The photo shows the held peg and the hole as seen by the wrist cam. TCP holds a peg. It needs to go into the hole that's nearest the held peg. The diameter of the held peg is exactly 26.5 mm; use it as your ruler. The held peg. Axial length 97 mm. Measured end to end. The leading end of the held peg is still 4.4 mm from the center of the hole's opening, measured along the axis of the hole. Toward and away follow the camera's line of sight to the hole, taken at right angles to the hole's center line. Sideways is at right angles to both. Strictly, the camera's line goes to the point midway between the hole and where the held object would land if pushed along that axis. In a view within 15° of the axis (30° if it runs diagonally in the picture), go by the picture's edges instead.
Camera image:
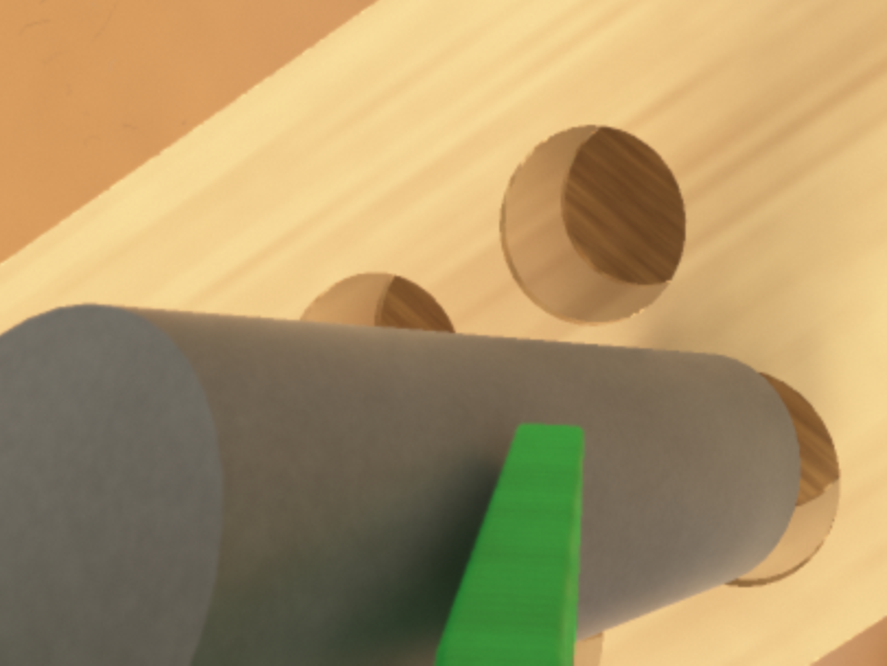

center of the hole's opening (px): (738, 476)
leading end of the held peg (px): (702, 465)
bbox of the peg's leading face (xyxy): [610, 354, 799, 585]
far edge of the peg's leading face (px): (644, 559)
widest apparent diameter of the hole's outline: 220 px
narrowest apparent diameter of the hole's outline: 198 px
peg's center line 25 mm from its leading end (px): (615, 477)
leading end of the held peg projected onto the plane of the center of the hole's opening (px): (710, 452)

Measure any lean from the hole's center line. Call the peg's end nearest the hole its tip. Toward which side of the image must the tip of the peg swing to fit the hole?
Left

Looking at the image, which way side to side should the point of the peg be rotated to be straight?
Left

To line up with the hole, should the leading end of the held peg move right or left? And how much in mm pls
4.7 mm right

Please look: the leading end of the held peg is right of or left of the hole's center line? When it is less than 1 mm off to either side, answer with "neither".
left

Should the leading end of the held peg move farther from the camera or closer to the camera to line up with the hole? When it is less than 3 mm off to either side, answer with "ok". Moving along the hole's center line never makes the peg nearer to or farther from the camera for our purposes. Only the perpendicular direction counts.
ok

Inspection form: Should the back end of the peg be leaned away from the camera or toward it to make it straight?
The back end should be leaned 8° away from the camera.
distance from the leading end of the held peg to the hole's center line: 4.7 mm
